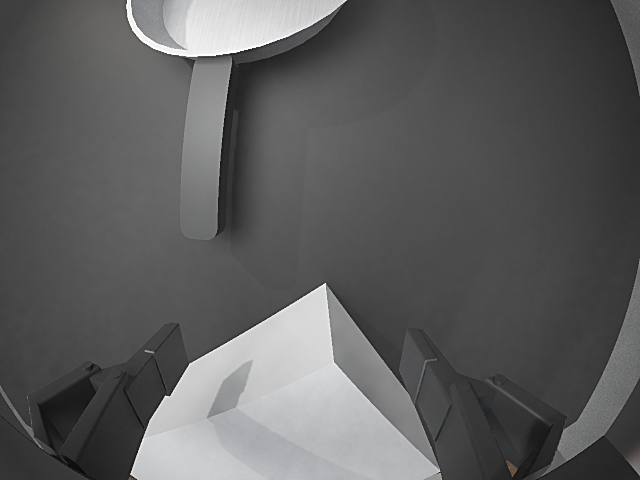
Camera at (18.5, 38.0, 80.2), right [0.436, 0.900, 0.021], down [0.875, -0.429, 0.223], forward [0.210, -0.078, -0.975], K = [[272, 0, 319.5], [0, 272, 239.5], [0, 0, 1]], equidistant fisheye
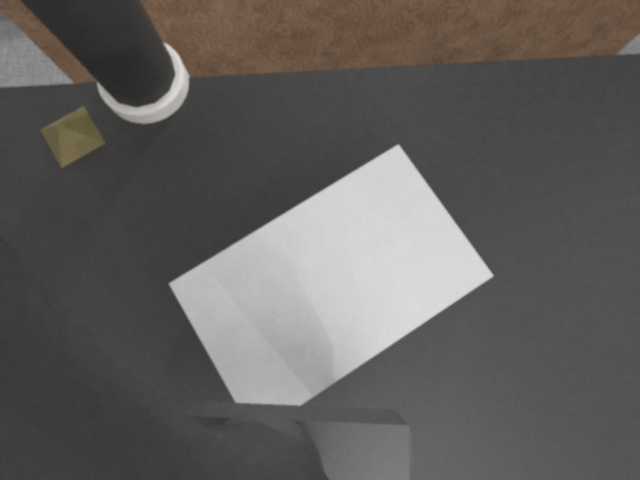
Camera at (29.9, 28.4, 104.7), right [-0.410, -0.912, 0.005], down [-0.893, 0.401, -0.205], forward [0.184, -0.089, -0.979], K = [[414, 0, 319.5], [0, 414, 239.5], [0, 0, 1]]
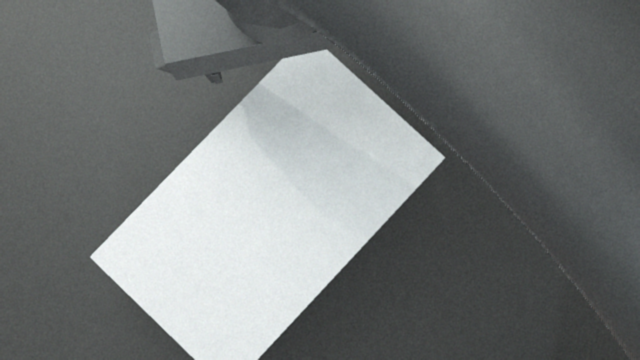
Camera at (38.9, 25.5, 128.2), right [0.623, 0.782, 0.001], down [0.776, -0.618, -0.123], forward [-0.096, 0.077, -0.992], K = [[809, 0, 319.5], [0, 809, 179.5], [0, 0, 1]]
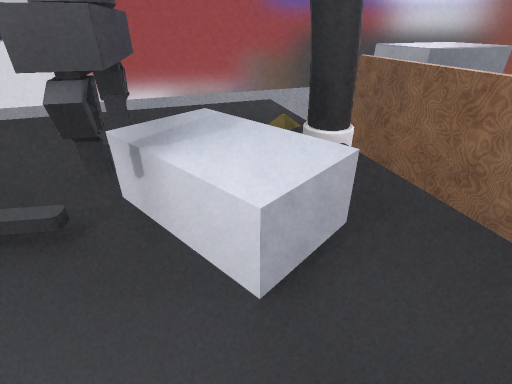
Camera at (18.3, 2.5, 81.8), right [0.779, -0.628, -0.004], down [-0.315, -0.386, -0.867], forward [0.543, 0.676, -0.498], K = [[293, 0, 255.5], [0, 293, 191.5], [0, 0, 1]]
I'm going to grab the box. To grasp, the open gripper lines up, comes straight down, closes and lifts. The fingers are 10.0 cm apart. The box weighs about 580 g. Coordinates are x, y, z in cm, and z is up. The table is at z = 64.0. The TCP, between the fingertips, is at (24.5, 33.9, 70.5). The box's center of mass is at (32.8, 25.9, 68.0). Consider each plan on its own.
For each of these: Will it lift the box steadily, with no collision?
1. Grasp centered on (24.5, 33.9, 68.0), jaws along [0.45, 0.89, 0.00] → No.
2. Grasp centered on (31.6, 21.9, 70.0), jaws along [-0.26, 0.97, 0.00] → No.
